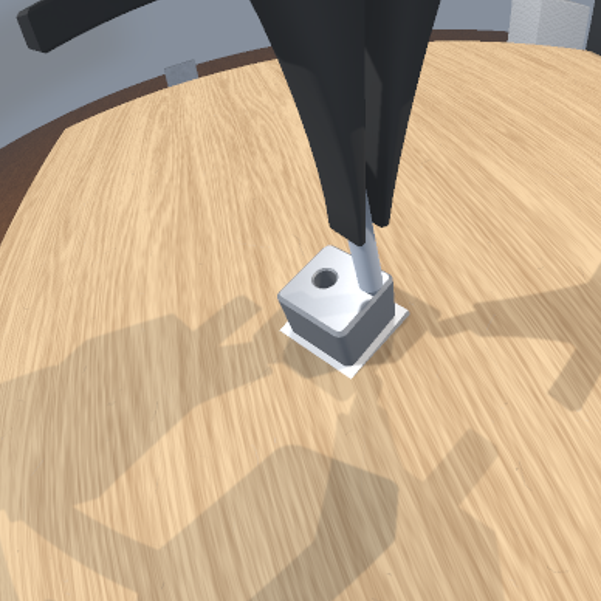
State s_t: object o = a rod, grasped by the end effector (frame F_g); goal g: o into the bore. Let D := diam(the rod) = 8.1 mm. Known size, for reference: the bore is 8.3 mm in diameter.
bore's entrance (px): (324, 278)
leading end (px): (373, 294)
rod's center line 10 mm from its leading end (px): (368, 272)
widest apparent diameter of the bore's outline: 23 px
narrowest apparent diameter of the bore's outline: 17 px
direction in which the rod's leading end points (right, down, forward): [0.17, 0.61, 0.77]
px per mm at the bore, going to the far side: 2.1
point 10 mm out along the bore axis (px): (319, 259)
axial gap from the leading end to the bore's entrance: 0.3 cm
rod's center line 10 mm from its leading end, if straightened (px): (370, 275)
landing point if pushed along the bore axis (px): (374, 298)

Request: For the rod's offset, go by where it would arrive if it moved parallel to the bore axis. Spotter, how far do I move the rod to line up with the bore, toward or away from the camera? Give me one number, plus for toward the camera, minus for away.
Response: -14 mm

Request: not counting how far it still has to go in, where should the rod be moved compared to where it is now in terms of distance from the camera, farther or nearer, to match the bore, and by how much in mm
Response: farther, 14 mm

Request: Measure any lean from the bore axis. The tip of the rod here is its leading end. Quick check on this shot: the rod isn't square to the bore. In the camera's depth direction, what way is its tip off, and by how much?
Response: Toward the camera, 9°
